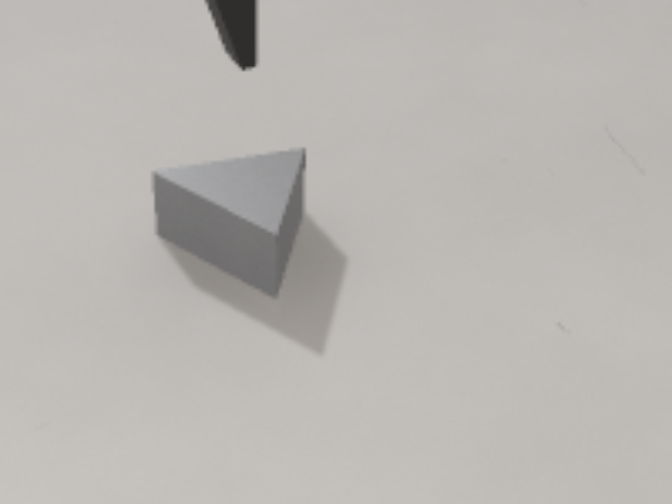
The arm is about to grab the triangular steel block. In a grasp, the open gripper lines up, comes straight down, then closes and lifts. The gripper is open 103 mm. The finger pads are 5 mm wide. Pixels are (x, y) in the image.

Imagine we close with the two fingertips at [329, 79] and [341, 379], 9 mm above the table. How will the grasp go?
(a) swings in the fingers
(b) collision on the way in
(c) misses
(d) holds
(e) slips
c
